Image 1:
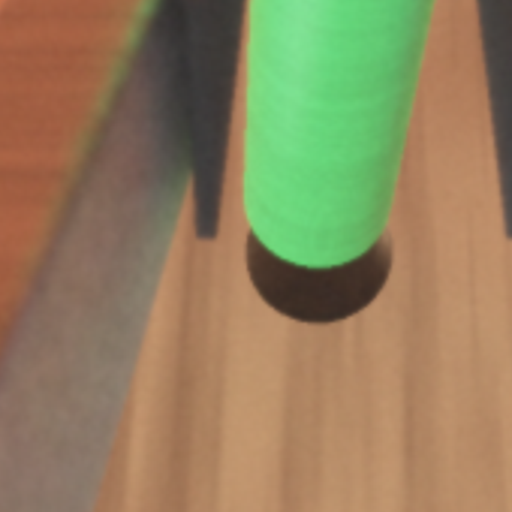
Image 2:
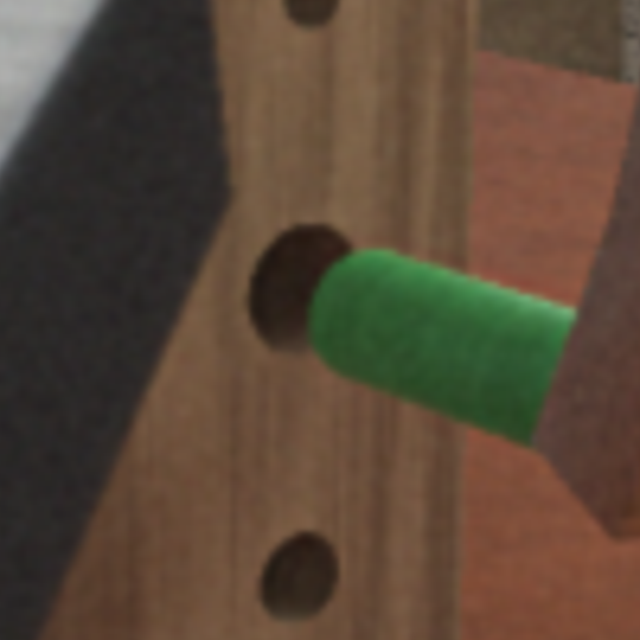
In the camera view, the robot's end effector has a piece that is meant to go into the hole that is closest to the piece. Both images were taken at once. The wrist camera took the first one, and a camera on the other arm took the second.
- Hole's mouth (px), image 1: (319, 249)
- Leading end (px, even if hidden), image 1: (317, 201)
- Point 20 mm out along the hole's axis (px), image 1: (315, 171)
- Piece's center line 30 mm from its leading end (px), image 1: (334, 62)
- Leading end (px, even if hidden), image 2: (359, 312)
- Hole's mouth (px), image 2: (305, 289)
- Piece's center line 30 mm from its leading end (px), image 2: (504, 362)
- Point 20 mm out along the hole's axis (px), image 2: (405, 318)
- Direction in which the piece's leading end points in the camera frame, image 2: [-0.66, -0.09, 0.75]
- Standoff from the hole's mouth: 11.0 mm
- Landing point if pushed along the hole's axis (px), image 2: (305, 296)
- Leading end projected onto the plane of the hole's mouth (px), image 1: (319, 242)

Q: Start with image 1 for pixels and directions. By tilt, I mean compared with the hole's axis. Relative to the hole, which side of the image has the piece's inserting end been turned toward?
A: Left

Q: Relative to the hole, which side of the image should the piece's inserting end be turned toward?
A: Right

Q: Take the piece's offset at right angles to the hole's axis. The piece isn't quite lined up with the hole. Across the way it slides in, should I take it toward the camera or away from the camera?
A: toward

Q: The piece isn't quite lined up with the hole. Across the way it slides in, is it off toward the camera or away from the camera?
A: away
